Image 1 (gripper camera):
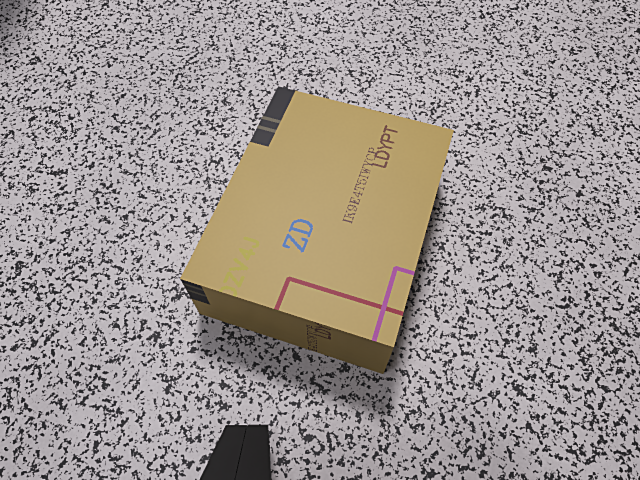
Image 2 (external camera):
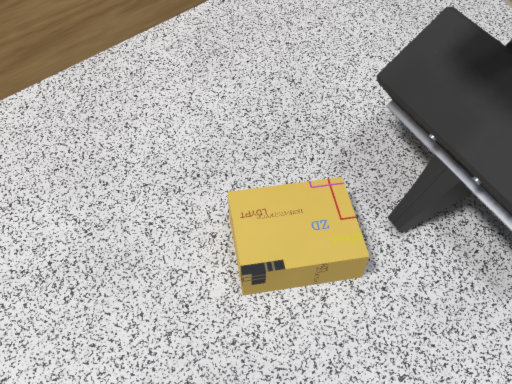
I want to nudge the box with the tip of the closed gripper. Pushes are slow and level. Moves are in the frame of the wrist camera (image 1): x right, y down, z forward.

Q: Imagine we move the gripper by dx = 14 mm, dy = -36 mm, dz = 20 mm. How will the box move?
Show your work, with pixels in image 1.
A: The push goes from (248, 438) to (307, 282).
In image 1, it goes mostly up.
The center of mass is at (327, 221). Projected to the push's height, it's at (327, 232).
The push's line passes through the center of mass.
Pushing up, through the center of mass, slides it with almost no turn.
Answer: It slides along with almost no turn.
